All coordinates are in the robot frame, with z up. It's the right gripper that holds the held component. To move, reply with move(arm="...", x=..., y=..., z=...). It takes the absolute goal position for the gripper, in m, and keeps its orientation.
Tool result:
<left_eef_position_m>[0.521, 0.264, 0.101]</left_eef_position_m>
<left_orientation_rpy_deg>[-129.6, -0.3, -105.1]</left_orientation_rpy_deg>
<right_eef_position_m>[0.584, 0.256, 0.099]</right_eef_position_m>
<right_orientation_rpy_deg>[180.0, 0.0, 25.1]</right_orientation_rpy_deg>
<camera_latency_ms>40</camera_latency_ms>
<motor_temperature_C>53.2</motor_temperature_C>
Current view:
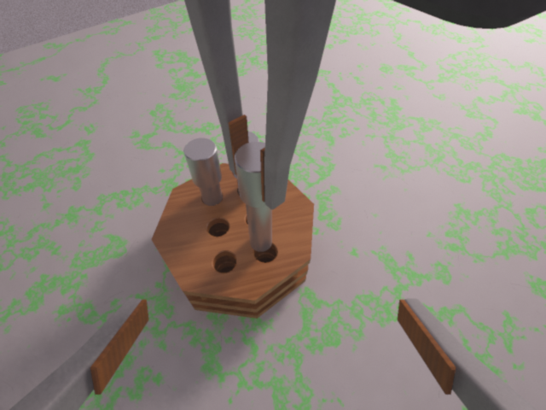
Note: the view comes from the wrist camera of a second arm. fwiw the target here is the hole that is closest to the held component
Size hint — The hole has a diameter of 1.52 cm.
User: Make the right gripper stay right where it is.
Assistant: move(arm="right", x=0.584, y=0.256, z=0.099)
